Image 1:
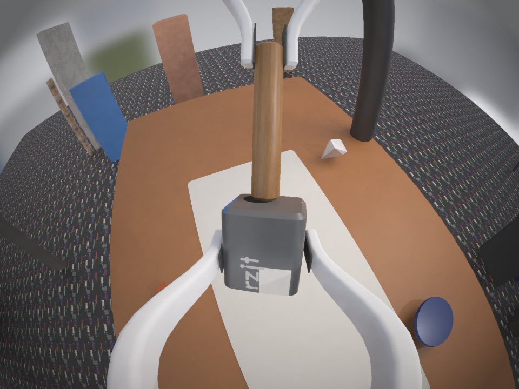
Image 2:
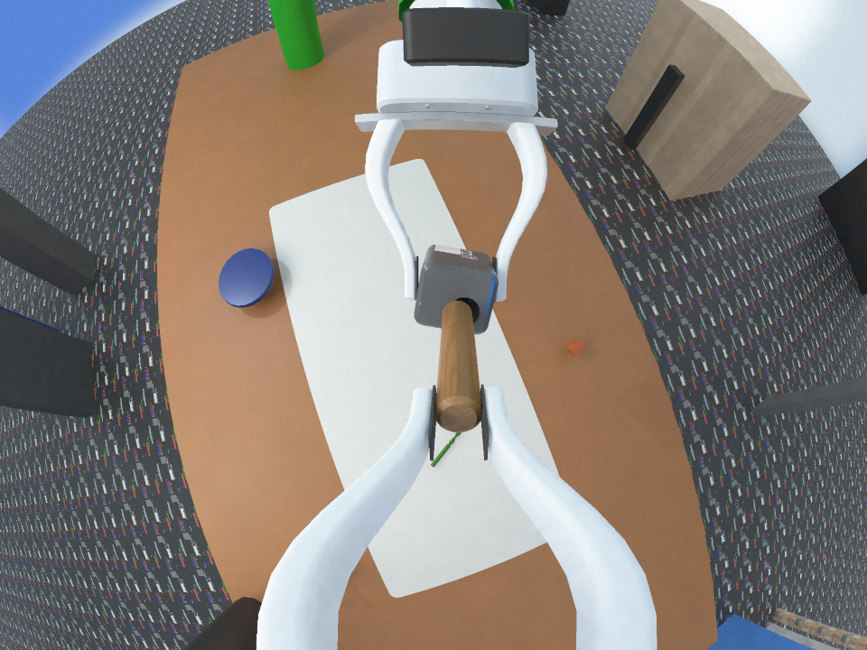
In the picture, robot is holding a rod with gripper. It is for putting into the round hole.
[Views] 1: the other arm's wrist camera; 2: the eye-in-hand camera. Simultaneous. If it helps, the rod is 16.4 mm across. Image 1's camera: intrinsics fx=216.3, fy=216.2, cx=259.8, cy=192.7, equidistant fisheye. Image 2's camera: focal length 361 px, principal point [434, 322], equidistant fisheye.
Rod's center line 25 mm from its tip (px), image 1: [266, 155]
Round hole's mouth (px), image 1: [258, 198]
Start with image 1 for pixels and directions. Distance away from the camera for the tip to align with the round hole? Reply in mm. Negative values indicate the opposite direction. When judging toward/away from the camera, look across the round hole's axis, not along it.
-1
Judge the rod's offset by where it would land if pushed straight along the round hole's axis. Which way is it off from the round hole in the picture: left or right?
Right
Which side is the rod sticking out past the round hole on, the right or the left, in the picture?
right
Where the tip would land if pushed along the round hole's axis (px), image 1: [265, 198]
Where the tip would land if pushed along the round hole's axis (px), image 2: [457, 312]
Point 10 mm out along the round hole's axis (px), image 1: [259, 181]
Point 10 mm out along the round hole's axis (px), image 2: [464, 319]
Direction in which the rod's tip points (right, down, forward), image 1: [-0.03, 0.97, 0.22]
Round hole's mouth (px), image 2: [464, 312]
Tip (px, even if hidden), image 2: [457, 312]
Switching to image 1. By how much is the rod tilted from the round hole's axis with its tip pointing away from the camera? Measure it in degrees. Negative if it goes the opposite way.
0
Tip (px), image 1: [265, 198]
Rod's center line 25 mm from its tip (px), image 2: [457, 332]
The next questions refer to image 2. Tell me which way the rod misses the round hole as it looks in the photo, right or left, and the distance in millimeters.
Left, 4 millimeters
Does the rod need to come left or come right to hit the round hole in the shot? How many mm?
Right, 4 mm
